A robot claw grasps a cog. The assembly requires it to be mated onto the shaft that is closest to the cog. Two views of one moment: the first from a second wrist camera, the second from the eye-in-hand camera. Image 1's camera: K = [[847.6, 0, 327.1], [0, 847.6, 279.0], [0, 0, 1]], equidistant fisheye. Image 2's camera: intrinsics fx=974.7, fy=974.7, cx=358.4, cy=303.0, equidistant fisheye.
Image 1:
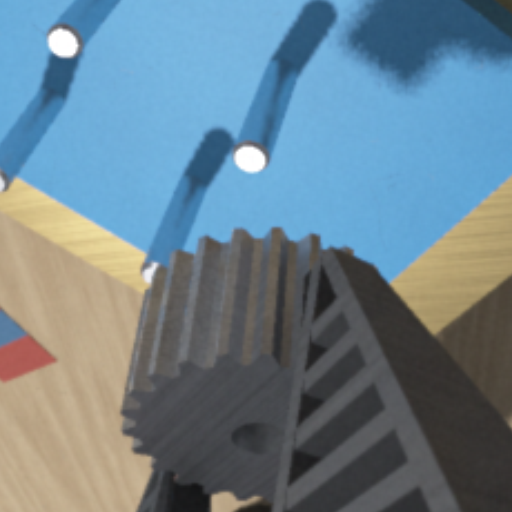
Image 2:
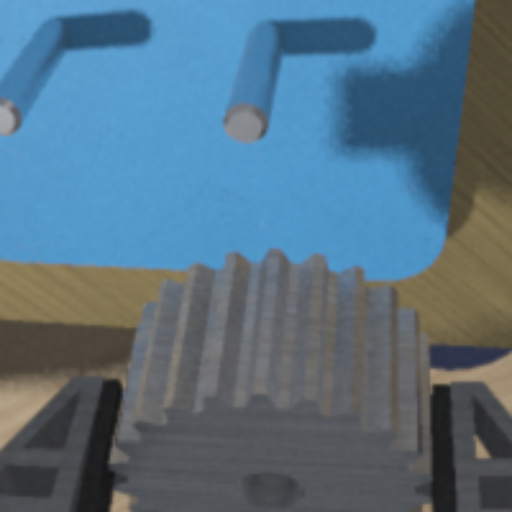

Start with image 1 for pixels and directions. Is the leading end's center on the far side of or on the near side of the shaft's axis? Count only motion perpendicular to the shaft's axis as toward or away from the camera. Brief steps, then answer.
Image 1: leading end at (271, 318), shaft at (249, 159)
Image 2: leading end at (282, 352), shaft at (245, 126)
Let g be the gap along the axis, d the offset away from image 1's camera, and s the offset to the right in image 1
s ≈ 10.5 mm
In image 1 it looks 19.6 mm out along the axis: 0.62 g + 0.79 d - 0.04 s = 19.6
In image 2 it looks 10.6 mm across the axis (right is positive): -0.85 d + 0.52 s = 10.6
Solving: g = 40.0 mm, d = -6.0 mm
Final answer: near side
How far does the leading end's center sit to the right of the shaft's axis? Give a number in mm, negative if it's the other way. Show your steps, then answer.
Leading end at (271, 318), shaft at (249, 159)
Gap along the axis ≈ 40.2 mm
Pushed straight on, it lands at (315, 151)
Its miss has a component of 59.6 px right
Scale that way ≈ 5.7 px/mm
Offset = 59.6 / 5.7 = 10.5 mm
Final answer: 10.5
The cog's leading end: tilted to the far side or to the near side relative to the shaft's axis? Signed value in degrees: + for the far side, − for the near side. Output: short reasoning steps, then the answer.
If it were straight, the cog would be seen about 48° from end-on
It's seen about 51° from end-on
Its back end leans 51 - 48 = 3° to the far side, so its leading end points to the near side
Final answer: -3
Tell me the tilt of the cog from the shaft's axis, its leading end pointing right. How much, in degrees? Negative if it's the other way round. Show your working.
Leading end at (271, 318)
10 mm back along its center line: (266, 377)
If it were straight, that would be at (256, 373)
The difference has a component of 10.3 px right
At about 7.64 px/mm, that's 10.3 / 7.64 = 1.3 mm
Its back end leans asin(1.3 / 10) = 7° that way, so its leading end points left
Final answer: -7
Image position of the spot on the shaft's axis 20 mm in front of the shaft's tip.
(223, 232)
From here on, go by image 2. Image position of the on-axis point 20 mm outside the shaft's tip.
(227, 201)
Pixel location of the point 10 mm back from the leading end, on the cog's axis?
(276, 420)
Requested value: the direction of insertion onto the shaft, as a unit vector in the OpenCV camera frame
[0.02, -0.64, 0.77]
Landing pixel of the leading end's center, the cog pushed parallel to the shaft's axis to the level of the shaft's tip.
(304, 174)
